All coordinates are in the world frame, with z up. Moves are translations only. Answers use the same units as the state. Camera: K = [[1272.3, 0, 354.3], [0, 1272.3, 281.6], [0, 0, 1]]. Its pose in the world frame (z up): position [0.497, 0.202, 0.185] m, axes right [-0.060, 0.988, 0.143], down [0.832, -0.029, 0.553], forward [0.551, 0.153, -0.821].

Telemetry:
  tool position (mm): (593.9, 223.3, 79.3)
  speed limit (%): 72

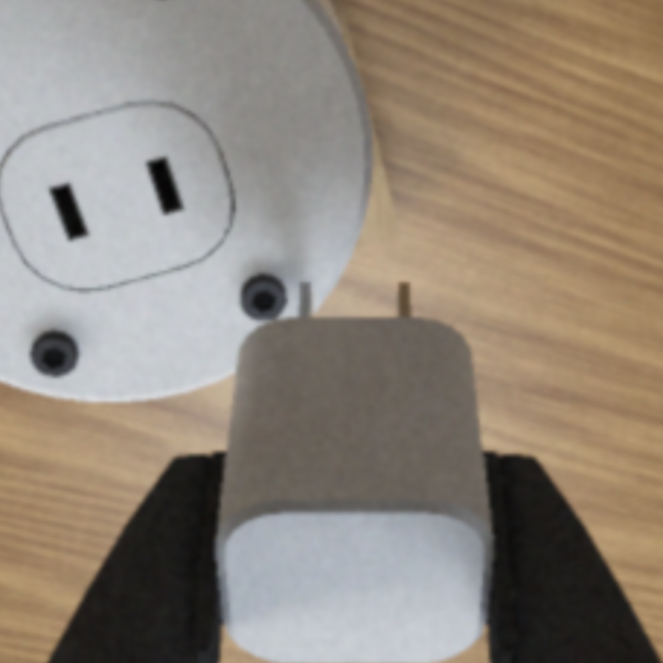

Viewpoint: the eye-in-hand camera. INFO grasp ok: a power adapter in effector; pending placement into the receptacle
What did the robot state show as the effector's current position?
(593.9, 223.3, 79.3)

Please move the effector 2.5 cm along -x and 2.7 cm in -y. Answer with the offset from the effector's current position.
(-25.0, -27.0, 0.0)

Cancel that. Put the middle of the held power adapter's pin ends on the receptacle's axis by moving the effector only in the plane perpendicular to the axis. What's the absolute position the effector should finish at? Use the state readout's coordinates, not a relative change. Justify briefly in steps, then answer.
Now at (593.9, 223.3, 79.3)
Move by (-12.2, -30.6, -3.1)
x: 593.9 - 12.2 = 581.7
y: 223.3 - 30.6 = 192.7
z: 79.3 - 3.1 = 76.2
Final answer: (581.7, 192.7, 76.2)
